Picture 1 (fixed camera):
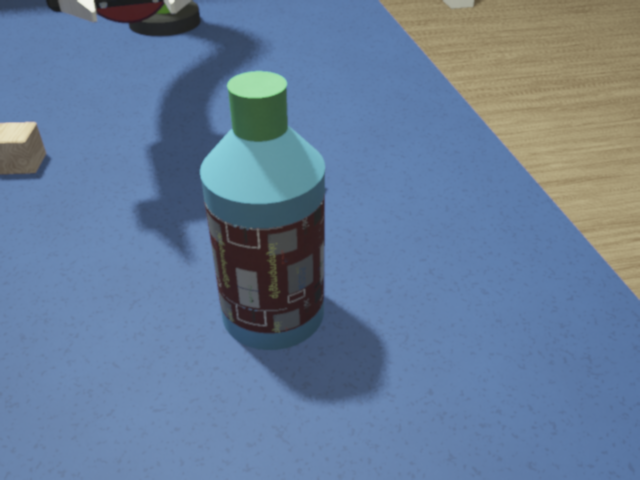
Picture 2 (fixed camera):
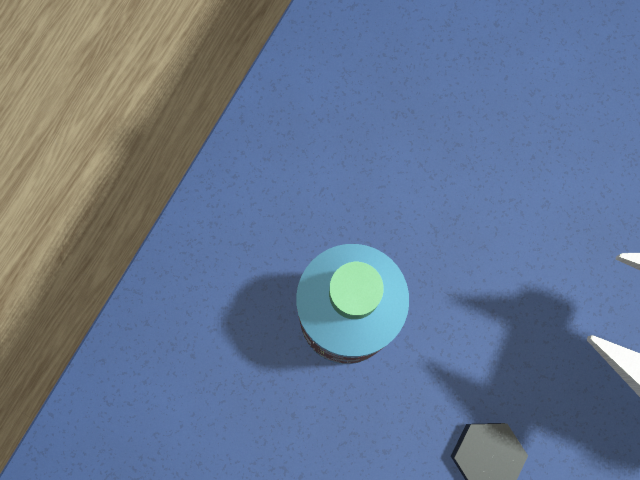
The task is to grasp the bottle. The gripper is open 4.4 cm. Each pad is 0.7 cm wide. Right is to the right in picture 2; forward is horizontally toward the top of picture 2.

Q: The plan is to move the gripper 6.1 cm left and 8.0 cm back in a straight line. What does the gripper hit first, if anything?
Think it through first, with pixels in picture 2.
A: Path of the gripper's tip: (603, 296) to (493, 455)
Height above the table: 15.5 cm to 15.5 cm
Nothing is in the way.
Answer: Nothing
